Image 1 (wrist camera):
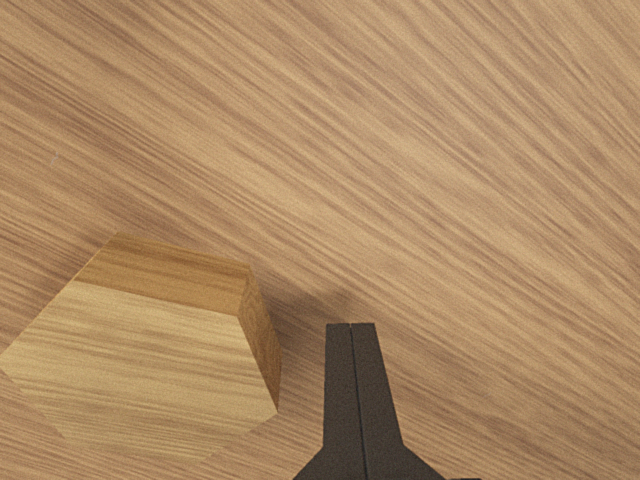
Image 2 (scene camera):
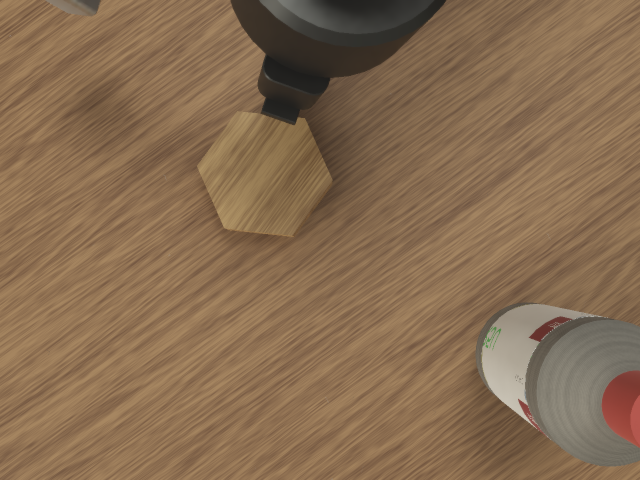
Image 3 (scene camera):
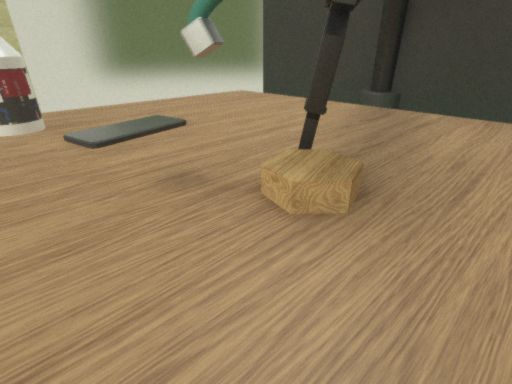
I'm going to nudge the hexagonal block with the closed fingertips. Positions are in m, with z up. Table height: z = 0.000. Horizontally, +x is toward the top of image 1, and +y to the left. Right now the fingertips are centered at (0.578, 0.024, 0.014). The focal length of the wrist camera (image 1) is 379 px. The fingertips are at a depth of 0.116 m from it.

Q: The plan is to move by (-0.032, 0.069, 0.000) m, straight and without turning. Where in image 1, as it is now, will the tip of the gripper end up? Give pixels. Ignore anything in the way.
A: (146, 406)

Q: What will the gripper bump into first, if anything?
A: The hexagonal block
